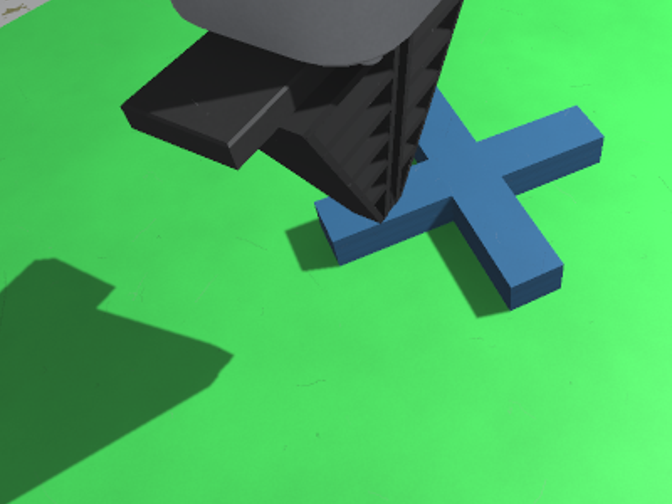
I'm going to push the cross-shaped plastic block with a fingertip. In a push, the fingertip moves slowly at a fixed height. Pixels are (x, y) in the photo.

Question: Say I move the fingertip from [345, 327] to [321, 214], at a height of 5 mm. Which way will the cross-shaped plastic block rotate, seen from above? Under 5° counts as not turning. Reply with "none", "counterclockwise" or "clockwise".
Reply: clockwise
